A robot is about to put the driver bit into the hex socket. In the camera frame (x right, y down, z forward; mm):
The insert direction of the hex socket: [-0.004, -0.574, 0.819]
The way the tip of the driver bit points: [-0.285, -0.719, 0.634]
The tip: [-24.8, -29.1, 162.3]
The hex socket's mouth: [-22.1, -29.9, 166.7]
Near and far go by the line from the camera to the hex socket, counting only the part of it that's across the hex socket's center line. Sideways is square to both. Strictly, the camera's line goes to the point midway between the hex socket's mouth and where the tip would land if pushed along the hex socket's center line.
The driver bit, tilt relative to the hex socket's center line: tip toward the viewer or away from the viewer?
toward

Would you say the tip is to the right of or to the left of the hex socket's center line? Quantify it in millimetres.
left, 3.1 mm

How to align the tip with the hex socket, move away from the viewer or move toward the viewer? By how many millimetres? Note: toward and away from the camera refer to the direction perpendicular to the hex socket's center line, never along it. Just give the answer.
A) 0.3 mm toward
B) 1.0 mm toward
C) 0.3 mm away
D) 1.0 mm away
D

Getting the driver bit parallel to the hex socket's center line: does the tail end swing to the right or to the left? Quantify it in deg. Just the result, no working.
left, 20 deg
